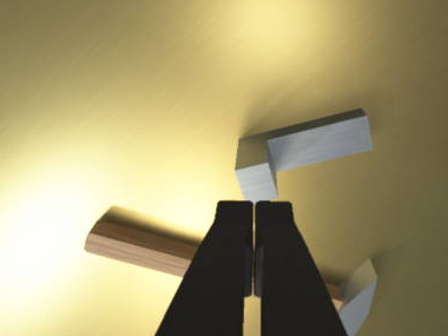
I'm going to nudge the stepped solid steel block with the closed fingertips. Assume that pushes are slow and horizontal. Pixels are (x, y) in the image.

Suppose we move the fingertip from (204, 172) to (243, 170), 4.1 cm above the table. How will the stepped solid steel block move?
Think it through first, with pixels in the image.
In the image, it goes mostly right.
The center of mass is at (289, 152). Projected to the push's height, it's at (291, 168).
The push's line passes through the center of mass.
Pushing right, through the center of mass, slides it with almost no turn.
Answer: It slides along with almost no turn.
